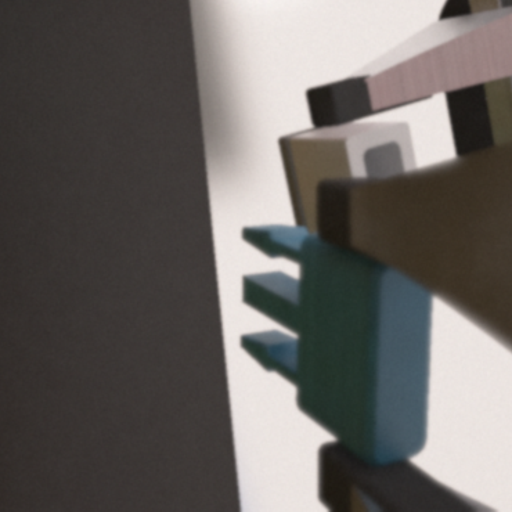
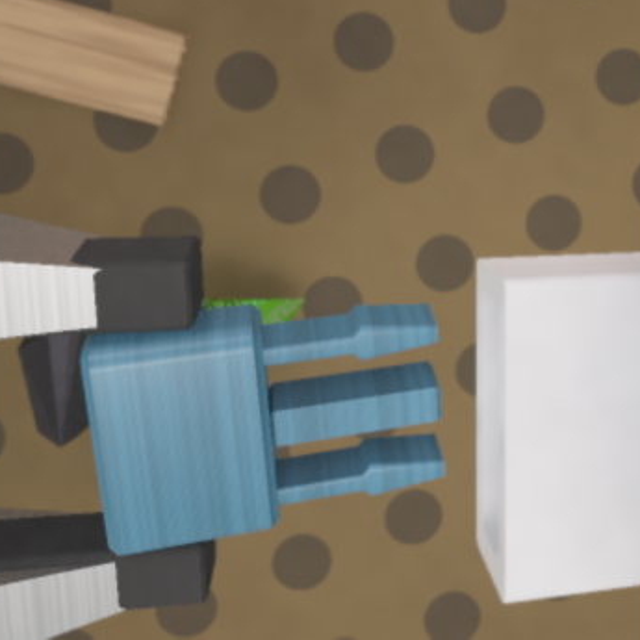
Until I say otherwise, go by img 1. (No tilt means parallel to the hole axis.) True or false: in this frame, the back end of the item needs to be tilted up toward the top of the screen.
True

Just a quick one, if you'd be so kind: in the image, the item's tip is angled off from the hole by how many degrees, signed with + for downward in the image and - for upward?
-4°

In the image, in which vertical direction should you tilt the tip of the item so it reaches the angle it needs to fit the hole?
Down

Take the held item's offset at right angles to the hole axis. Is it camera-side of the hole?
Yes.

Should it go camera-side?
No.

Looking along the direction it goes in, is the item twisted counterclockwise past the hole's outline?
No.

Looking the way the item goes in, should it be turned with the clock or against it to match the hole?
Against it

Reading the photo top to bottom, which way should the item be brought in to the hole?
Toward the top

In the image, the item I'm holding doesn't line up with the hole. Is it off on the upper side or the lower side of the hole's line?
lower

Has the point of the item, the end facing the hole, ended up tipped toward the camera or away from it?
Toward the camera

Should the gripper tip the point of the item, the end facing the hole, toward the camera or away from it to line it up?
Away from it
